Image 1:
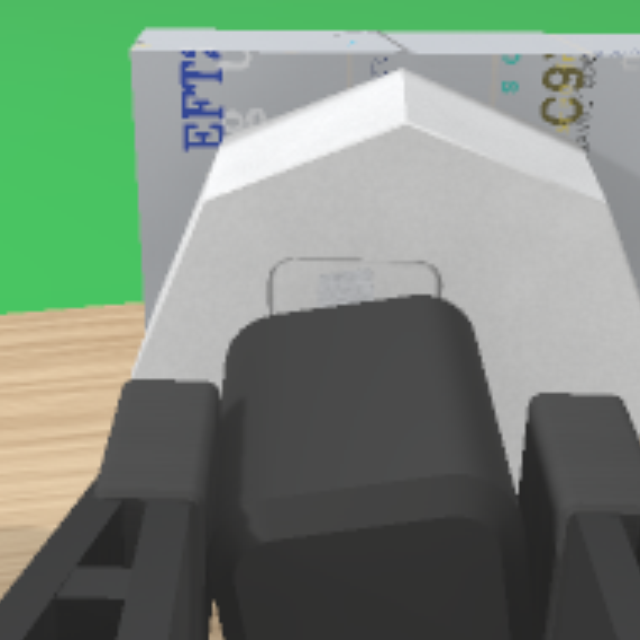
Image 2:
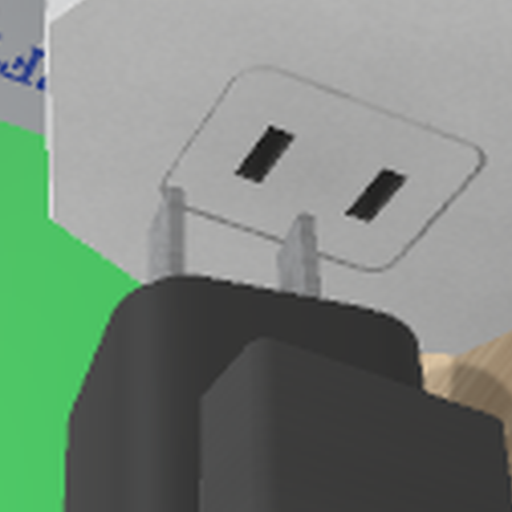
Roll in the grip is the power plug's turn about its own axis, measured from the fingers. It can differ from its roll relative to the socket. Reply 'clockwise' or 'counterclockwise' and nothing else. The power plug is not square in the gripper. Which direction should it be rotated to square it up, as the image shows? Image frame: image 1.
clockwise
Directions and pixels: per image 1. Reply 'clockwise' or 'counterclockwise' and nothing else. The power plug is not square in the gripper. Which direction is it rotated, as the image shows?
counterclockwise
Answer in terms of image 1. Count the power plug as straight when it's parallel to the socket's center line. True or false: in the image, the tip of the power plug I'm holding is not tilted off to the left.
False
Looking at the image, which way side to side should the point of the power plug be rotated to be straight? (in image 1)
Right
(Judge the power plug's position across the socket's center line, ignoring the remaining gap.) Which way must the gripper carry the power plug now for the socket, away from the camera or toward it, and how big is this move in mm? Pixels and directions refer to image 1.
Away from the camera, 9.7 mm.
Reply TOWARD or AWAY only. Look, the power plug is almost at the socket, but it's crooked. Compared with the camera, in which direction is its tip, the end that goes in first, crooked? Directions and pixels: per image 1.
TOWARD
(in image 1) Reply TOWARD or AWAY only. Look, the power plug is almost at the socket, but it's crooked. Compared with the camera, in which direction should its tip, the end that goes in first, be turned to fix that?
AWAY
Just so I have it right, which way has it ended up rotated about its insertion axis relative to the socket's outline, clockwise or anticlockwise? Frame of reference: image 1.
Anticlockwise
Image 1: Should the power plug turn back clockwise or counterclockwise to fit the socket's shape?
clockwise
